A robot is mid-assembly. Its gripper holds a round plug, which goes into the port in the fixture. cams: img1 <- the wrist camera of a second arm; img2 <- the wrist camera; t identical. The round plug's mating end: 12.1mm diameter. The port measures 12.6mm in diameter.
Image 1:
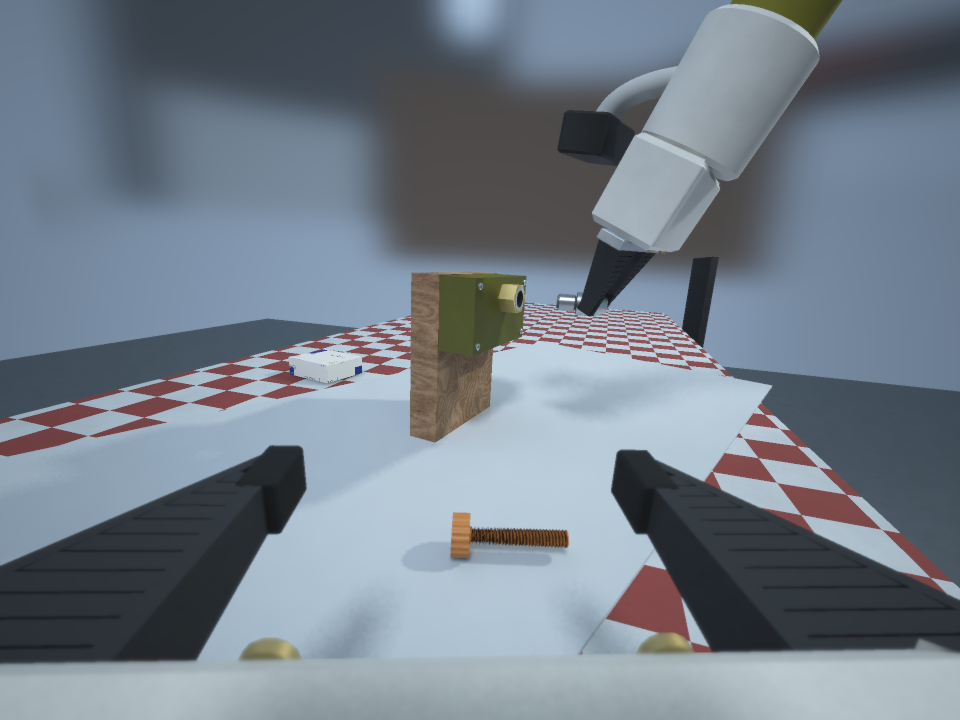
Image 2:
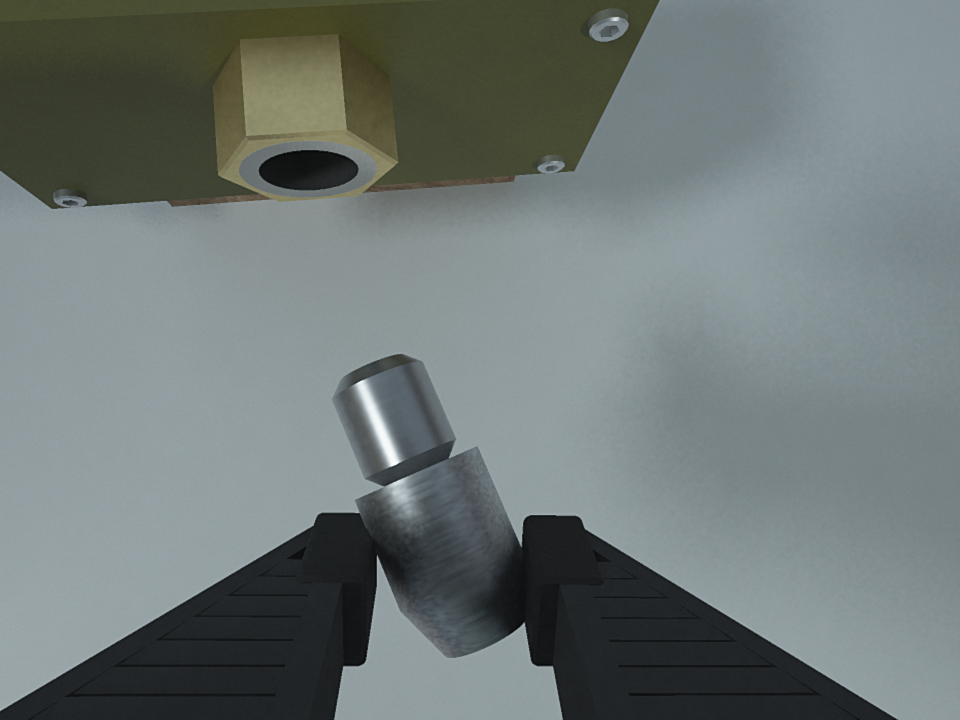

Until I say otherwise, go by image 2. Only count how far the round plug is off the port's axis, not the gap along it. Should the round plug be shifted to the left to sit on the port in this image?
Yes
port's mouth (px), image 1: (519, 298)
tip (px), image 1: (556, 301)
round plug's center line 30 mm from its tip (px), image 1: (599, 305)
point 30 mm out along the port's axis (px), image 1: (559, 302)
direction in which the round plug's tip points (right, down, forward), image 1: [-0.99, -0.09, 0.14]
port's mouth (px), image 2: (309, 171)
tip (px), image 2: (372, 367)
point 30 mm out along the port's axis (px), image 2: (327, 403)
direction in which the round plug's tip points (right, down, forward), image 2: [-0.40, -0.91, 0.11]
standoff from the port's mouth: 2.61 cm
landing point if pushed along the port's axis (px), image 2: (354, 168)
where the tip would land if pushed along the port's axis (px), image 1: (522, 298)
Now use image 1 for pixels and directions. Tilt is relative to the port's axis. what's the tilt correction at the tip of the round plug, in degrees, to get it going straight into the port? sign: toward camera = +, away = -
-17.4°
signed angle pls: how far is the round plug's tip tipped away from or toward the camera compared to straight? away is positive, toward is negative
-17.4°
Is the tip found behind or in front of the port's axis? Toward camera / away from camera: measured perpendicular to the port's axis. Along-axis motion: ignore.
behind
